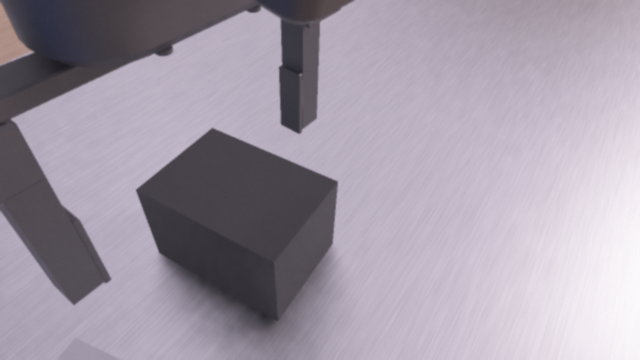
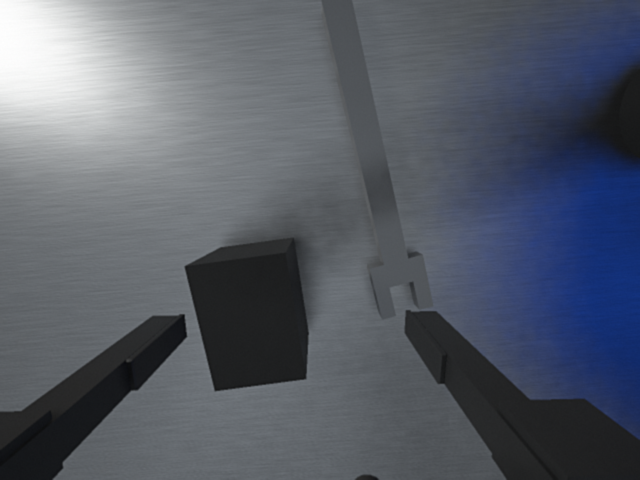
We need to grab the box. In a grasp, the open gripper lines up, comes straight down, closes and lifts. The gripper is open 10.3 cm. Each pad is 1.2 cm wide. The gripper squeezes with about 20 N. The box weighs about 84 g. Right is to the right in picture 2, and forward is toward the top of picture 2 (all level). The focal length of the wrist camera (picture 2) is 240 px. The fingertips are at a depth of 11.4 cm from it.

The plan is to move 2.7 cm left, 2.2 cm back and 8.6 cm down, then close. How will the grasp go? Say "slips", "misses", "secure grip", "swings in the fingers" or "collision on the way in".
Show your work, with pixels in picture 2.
Open fingertips: (210, 295) and (333, 293)
Their height above the table: 1.3 cm
Way in: clear.
The fingers overlap it by 4.5 cm from their tips.
Width at the pads: 6.5 cm
Once gripped, the pads press on it about 5° from head-on.
Weight: about 84 g
Center of mass: (258, 305), 0.3 cm horizontally from the middle of where it's gripped
The pads can hold that.
Answer: secure grip
